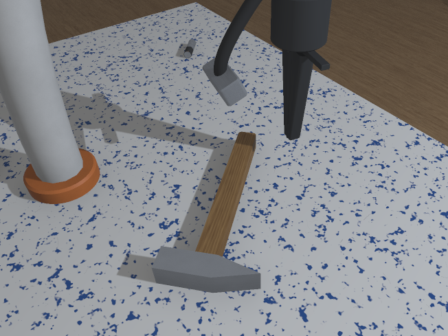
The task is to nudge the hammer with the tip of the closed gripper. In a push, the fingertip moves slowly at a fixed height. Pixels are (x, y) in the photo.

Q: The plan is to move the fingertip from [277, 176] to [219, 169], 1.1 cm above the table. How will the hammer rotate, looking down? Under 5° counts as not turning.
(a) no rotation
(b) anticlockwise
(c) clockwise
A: b
